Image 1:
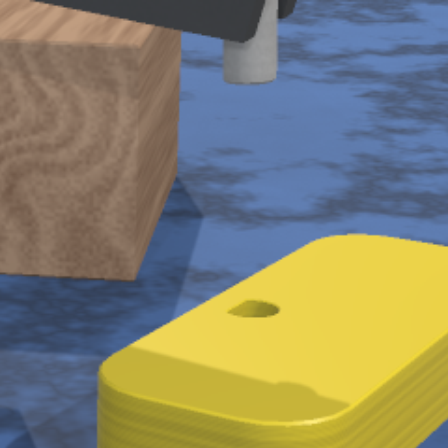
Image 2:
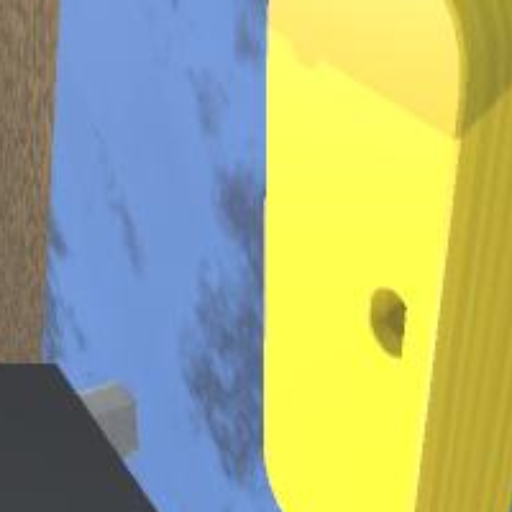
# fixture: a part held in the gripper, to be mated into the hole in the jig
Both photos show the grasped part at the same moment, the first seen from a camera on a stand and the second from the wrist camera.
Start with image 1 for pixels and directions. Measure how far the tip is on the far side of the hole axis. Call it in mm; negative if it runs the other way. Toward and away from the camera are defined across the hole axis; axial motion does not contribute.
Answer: 0.9

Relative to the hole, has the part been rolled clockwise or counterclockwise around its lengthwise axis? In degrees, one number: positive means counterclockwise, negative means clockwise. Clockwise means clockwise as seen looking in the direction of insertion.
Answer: 0.0
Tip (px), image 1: [248, 80]
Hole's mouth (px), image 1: [250, 308]
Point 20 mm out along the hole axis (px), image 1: [257, 191]
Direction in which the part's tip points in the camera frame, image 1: [0.02, 0.92, 0.39]
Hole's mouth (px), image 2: [389, 323]
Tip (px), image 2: [128, 416]
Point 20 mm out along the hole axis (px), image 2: [251, 366]
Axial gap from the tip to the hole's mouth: 37.8 mm
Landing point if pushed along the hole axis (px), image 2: [401, 331]
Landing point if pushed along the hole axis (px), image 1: [237, 305]

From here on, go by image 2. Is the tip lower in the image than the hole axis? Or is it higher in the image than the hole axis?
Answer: Lower

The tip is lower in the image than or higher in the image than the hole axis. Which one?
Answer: Lower
